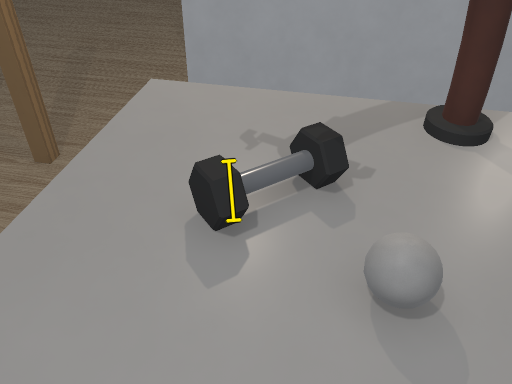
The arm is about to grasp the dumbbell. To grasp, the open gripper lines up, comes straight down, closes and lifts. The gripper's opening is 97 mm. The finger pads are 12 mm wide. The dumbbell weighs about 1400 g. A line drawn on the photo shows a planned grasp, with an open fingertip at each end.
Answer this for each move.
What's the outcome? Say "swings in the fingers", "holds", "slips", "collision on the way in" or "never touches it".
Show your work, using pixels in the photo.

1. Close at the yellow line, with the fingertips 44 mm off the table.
Open fingertips: (228, 161) and (233, 220)
Way in: clear.
The fingers overlap it by 20 mm from their tips.
They meet a corner or a slope.
That's too steep for friction to hold.
Answer: slips
